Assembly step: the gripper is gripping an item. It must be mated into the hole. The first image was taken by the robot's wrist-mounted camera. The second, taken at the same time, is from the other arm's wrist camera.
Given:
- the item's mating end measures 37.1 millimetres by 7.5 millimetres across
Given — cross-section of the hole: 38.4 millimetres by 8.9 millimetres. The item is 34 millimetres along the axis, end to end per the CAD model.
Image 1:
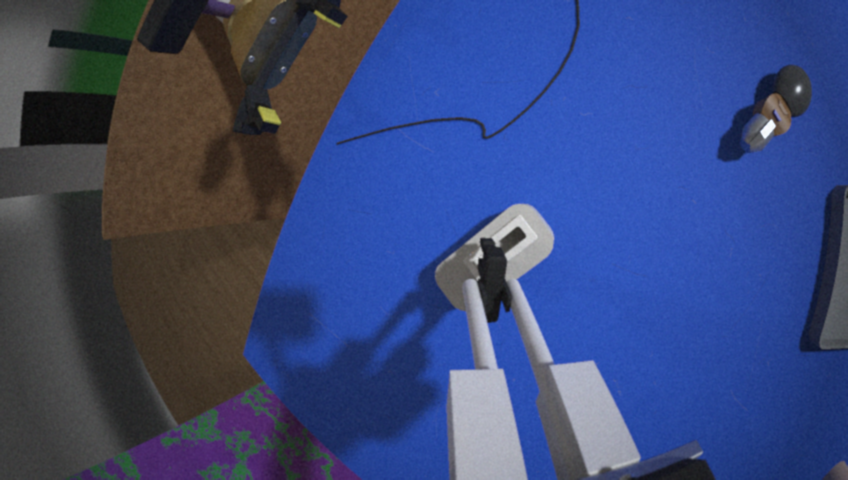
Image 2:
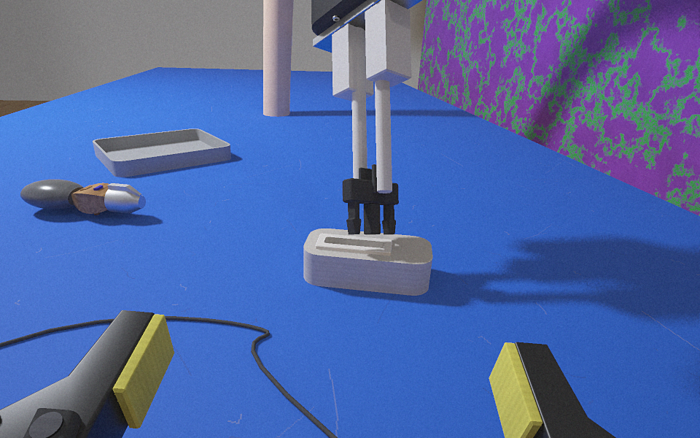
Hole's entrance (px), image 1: [499, 249]
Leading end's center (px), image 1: [483, 262]
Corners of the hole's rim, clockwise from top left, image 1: [471, 262], [518, 225], [527, 236], [480, 273]
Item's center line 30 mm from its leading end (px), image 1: [492, 289]
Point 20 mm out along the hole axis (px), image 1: [492, 255]
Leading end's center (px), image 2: [372, 234]
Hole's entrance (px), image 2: [354, 242]
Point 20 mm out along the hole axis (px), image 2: [355, 213]
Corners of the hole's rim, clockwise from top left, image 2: [326, 236], [384, 241], [384, 248], [323, 242]
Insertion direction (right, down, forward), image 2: [-0.04, 0.91, 0.41]
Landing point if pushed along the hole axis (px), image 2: [371, 243]
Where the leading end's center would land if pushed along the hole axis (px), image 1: [486, 260]

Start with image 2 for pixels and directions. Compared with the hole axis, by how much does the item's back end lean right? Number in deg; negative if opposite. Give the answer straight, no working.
-4

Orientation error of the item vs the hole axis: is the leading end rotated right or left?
Right

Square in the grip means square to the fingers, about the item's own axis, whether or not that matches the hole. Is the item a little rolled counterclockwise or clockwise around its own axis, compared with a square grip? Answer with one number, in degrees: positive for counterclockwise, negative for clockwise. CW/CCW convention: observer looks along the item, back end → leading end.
0

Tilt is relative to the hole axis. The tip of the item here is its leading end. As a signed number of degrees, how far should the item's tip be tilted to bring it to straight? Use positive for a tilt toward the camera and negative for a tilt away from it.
-28°

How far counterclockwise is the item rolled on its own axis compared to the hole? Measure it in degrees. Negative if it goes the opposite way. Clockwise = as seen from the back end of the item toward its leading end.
+45

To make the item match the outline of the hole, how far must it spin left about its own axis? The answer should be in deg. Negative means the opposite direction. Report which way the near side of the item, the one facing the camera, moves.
+45

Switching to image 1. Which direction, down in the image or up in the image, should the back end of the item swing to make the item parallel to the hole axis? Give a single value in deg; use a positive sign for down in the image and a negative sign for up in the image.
-16

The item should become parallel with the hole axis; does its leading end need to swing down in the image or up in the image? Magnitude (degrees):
Down, 16 deg
